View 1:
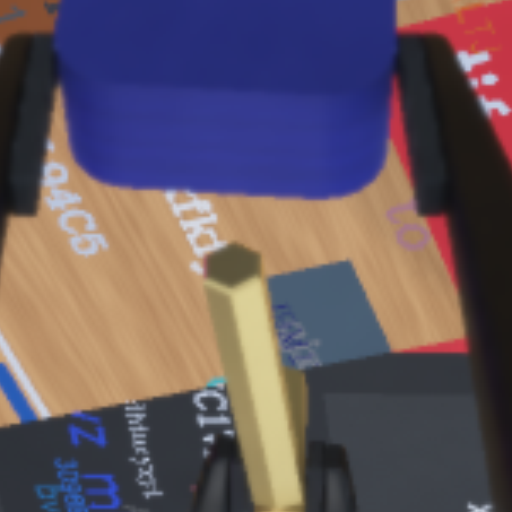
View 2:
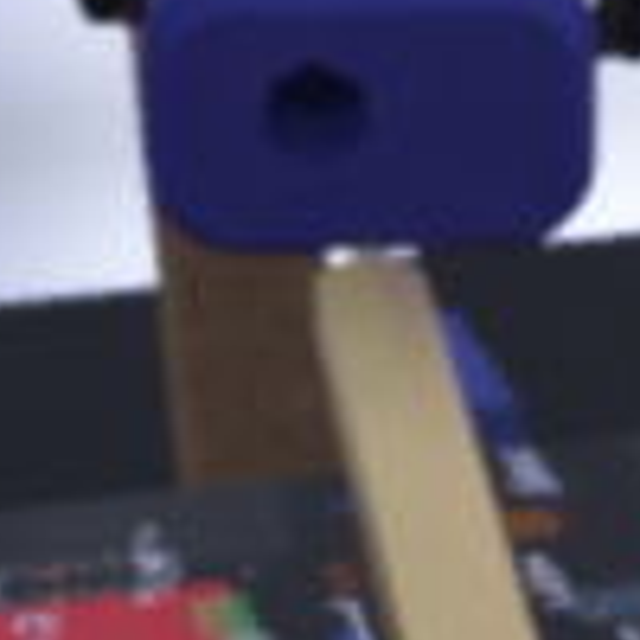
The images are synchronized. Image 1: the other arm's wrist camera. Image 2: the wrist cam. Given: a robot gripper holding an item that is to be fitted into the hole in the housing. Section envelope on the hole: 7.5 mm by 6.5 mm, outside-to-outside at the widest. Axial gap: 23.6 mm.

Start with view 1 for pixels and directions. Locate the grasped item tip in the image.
(231, 265)
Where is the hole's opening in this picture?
(192, 130)
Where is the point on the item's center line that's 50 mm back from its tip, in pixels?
(280, 500)
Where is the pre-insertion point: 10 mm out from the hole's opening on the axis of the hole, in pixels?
(196, 195)
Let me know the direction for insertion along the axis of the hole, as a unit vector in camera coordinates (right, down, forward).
[-0.02, -0.71, -0.71]
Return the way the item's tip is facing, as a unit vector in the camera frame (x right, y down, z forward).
[-0.13, -0.71, -0.69]
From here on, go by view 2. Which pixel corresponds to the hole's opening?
(315, 114)
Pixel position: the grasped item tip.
(368, 298)
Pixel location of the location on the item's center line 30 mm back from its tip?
(437, 558)
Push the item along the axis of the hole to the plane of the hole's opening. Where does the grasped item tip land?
(365, 135)
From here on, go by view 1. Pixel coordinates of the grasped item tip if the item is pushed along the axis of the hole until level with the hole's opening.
(227, 120)
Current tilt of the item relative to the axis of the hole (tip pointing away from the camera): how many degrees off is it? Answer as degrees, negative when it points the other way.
1
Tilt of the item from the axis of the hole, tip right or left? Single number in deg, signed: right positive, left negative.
-6
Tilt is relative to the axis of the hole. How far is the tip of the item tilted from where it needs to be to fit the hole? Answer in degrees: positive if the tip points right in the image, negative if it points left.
-6°
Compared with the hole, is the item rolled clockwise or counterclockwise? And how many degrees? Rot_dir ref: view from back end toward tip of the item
clockwise, 3°
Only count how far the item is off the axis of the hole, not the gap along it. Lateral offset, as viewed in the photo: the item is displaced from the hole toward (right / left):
Right
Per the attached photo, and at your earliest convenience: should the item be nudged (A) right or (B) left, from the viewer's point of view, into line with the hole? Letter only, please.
B
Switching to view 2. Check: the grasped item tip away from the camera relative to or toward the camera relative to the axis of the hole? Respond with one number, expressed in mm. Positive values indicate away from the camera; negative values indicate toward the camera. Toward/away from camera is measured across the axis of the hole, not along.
1.4
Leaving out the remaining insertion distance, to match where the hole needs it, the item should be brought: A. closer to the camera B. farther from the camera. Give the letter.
A
